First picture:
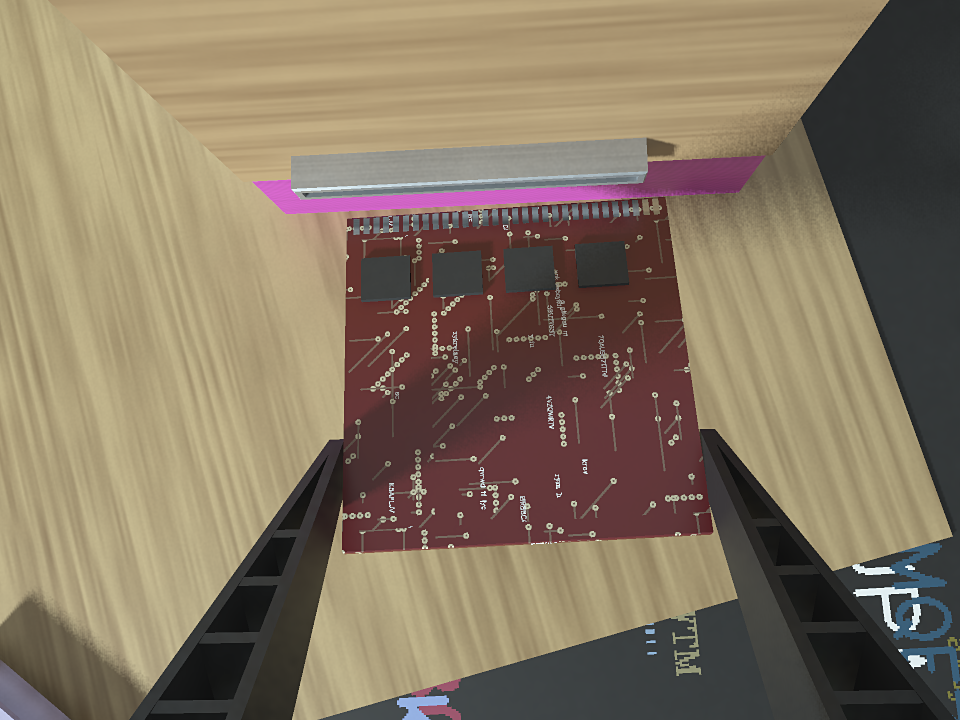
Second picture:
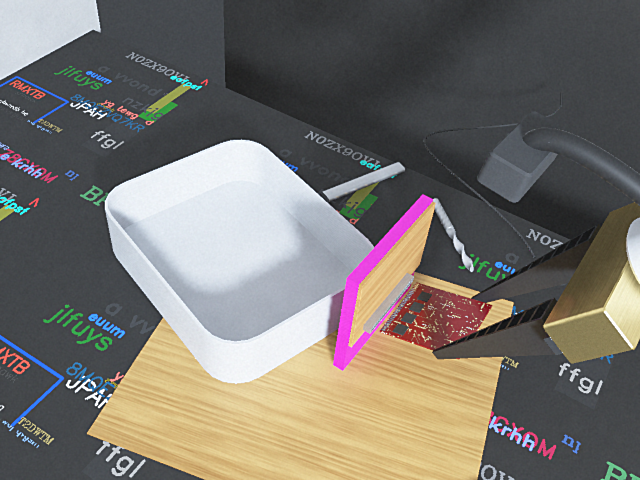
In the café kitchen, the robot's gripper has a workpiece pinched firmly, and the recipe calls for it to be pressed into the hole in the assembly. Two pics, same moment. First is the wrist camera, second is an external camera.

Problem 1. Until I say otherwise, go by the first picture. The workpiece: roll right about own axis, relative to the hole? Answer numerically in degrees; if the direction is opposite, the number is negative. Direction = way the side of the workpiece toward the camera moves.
1

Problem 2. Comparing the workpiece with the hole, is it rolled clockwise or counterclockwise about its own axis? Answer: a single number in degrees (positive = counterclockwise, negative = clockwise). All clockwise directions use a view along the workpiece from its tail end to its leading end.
-1

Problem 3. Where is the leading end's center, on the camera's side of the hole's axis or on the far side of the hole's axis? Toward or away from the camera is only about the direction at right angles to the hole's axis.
Far side

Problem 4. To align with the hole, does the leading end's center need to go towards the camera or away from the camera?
Towards

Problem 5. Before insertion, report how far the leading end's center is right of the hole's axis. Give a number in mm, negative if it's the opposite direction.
7

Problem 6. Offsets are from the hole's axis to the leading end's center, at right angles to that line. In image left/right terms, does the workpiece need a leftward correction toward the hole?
Yes

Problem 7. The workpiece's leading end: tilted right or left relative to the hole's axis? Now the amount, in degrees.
Left, 1°

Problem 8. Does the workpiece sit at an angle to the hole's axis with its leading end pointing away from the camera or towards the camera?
Away

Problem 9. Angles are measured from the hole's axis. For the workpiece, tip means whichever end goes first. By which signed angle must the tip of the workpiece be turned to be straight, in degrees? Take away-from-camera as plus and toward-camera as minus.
-15°

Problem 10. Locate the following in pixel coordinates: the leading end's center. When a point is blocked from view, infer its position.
(505, 209)

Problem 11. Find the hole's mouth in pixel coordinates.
(468, 187)

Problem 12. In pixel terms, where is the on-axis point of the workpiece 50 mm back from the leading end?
(520, 448)

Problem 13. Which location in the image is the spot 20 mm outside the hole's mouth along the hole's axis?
(470, 288)

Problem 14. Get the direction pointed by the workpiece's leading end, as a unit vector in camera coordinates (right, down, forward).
[-0.04, -0.93, 0.36]

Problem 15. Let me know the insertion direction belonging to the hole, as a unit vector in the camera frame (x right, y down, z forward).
[-0.03, -0.99, 0.12]

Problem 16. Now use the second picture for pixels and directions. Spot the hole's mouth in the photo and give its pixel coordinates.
(392, 304)

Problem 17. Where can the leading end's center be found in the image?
(398, 306)

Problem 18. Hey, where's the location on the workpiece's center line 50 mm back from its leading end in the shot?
(455, 324)

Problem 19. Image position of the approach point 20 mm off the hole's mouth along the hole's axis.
(414, 316)

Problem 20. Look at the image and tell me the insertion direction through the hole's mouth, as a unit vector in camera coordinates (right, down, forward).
[-0.82, -0.45, 0.35]

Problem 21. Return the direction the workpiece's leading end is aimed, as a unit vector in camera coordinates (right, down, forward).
[-0.83, -0.24, 0.49]

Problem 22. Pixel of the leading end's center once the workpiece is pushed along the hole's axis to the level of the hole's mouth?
(395, 304)

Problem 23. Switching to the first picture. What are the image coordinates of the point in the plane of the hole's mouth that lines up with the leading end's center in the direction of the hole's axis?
(504, 196)
